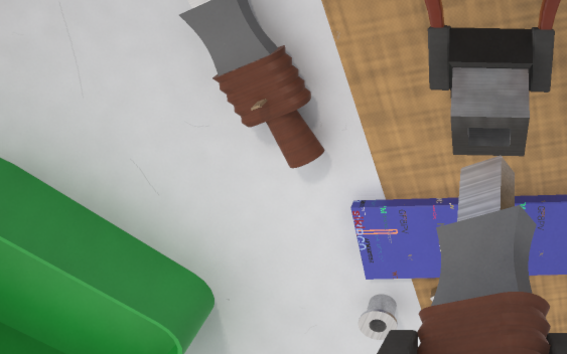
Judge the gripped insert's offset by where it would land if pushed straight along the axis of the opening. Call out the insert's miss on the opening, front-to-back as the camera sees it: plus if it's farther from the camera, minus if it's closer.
-15 mm
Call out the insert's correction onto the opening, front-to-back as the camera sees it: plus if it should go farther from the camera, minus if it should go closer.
+15 mm
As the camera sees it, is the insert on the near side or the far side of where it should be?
the near side
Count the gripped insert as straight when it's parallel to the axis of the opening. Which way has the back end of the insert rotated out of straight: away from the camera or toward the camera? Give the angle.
Toward the camera, 3°
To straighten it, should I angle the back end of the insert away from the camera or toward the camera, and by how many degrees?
Away from the camera, 3 degrees
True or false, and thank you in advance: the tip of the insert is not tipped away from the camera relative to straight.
False
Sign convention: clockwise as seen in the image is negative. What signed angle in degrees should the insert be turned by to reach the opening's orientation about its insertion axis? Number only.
-30
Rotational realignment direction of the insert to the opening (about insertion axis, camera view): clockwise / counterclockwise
clockwise
